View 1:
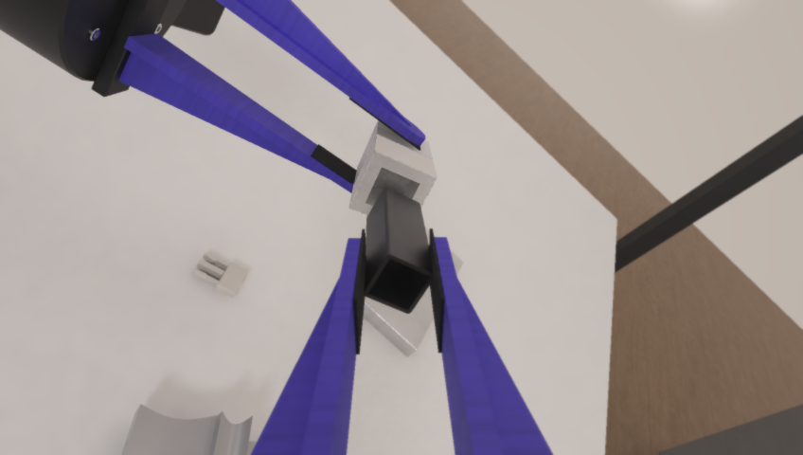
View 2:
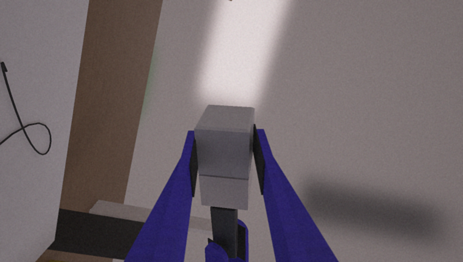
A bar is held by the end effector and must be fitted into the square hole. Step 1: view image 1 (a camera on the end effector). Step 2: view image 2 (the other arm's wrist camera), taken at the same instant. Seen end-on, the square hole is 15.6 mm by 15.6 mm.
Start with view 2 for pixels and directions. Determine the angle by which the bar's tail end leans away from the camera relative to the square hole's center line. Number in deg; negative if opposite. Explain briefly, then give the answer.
Tip at [224, 200]
30 mm back along its center line: [225, 232]
If it were straight, that would be at [225, 233]
The difference has a component of 1.3 px farther from the camera
At about 1.26 px/mm, that's 1.3 / 1.26 = 1.0 mm
Its tail end leans asin(1.0 / 30) = 2° that way, so its tip points closer to the camera
Final answer: +2

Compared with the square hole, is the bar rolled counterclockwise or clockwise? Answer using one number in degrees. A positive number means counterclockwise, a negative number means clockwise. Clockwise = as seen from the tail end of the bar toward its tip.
-4

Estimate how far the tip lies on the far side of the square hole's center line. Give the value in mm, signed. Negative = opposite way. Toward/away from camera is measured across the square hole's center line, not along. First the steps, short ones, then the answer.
View 2: tip at [224, 200], square hole at [228, 192]
View 1: tip at [393, 211], square hole at [392, 193]
Let g be the gap along the axis, d the offset away from view 2's camera, and s the offset to the right in view 2
s ≈ -2.7 mm
In view 2 it looks 4.9 mm out along the axis: 0.73 g - 0.68 d - 0.01 s = 4.9
In view 1 it looks 6.7 mm out along the axis: 0.38 g + 0.54 d - 0.75 s = 6.7
Solving: g = 8.9 mm, d = 2.4 mm
Final answer: +2.4

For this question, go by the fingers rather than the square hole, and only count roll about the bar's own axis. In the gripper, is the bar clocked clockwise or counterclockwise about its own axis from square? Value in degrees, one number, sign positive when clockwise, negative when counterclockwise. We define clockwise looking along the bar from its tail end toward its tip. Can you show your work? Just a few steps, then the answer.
Across its tip, its midline runs from [211, 199] to [236, 201]
Square in the fingers, that would run from [214, 195] to [234, 205]
So it's rolled about 29° clockwise
Final answer: +29
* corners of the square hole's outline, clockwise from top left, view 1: [381, 167], [420, 183], [402, 218], [365, 202]
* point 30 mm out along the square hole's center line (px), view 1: [392, 229]
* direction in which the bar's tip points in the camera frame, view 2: [-0.01, -0.84, -0.54]
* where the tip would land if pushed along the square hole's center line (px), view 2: [223, 189]
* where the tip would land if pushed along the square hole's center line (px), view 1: [393, 202]
